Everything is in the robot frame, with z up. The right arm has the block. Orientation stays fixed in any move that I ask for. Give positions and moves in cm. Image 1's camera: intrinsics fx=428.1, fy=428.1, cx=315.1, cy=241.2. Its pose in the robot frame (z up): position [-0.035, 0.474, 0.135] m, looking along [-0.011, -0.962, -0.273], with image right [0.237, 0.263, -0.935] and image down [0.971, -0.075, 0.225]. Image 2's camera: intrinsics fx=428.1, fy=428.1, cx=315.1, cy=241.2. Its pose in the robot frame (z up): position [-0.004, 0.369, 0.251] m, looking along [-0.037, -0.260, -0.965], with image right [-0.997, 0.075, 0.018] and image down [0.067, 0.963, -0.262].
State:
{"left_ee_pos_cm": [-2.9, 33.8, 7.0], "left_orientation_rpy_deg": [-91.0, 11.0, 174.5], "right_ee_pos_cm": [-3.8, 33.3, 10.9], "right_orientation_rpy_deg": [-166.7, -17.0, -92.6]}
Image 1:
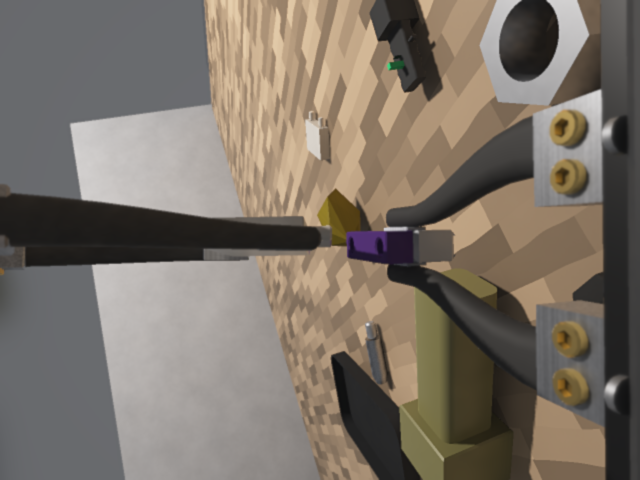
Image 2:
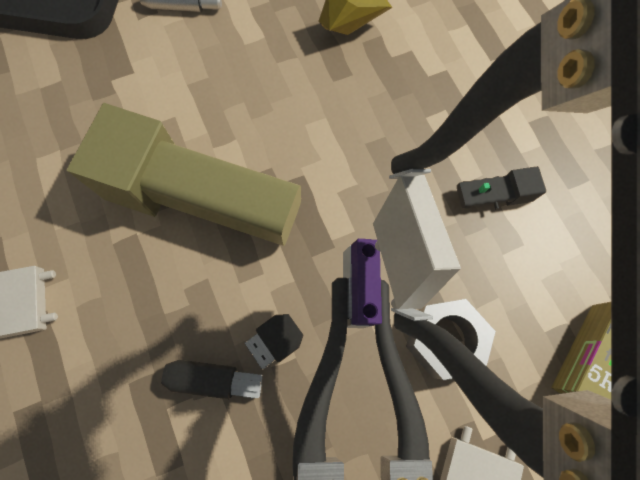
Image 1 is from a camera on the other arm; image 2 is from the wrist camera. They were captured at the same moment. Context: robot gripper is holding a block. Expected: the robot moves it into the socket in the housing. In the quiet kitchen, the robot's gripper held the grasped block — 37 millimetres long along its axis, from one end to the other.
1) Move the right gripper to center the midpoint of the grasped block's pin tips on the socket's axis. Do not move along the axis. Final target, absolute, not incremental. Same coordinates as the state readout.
[-3.5, 33.3, 11.0]
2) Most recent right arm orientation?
[-166.7, -17.0, -92.6]
